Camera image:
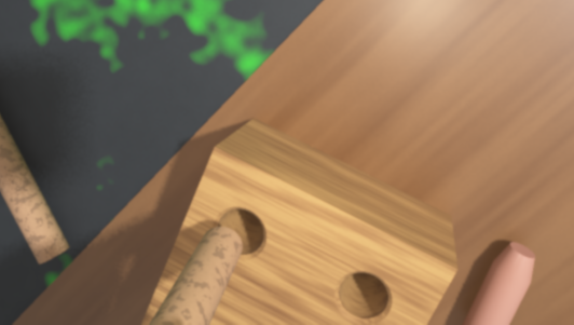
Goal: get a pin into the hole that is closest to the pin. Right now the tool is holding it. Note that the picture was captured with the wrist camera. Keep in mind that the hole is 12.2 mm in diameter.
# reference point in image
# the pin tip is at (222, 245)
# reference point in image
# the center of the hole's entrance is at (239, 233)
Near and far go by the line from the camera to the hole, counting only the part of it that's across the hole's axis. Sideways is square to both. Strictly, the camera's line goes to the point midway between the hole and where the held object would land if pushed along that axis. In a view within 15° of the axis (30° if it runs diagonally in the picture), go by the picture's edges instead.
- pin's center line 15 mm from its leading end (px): (201, 284)
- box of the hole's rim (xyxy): [216, 210, 262, 256]
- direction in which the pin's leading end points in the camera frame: [0.06, -0.20, 0.98]
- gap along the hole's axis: 7.9 mm
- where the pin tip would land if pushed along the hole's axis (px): (234, 230)

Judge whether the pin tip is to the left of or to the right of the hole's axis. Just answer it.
left

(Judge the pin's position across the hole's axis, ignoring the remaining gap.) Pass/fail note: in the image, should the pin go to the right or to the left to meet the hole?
To the right

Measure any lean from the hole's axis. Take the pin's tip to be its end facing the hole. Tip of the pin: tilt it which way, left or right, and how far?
6.5° to the right
